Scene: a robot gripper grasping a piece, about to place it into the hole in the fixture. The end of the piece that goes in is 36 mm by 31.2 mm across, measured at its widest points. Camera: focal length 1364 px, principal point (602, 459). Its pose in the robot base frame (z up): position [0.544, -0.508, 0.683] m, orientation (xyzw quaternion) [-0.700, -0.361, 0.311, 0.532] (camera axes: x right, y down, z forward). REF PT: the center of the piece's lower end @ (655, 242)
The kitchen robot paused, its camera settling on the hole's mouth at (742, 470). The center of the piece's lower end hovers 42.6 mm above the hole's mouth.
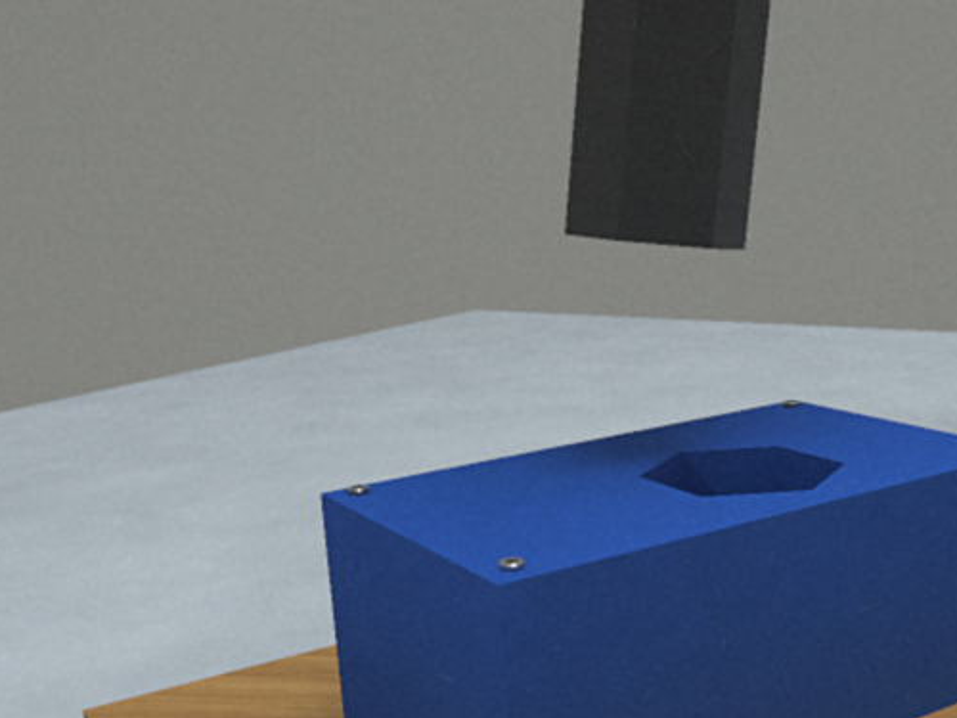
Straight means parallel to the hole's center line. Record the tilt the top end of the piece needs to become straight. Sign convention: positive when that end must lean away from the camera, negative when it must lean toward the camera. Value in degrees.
-4°
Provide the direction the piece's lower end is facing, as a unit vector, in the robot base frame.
[-0.03, -0.15, -0.99]
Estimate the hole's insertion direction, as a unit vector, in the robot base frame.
[0.00, 0.00, -1.00]
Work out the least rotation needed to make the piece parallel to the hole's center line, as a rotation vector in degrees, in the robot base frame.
[8, -1, 0]
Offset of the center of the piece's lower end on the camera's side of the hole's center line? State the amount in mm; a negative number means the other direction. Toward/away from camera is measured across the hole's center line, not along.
-17.2
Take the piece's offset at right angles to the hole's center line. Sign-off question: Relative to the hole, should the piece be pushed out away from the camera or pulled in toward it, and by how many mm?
In toward the camera, 17.2 mm
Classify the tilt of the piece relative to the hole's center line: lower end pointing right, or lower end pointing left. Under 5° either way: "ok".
Left
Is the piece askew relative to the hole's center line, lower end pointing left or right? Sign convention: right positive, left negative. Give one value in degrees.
-8
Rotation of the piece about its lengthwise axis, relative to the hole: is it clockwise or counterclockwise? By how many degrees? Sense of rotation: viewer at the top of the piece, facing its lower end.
Counterclockwise, 1°
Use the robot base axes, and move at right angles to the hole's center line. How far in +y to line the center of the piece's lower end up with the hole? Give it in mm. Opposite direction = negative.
2.0
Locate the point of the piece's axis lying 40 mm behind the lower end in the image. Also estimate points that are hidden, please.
(674, 32)
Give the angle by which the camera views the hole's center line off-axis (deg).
75°
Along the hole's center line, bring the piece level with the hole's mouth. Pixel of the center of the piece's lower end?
(663, 451)
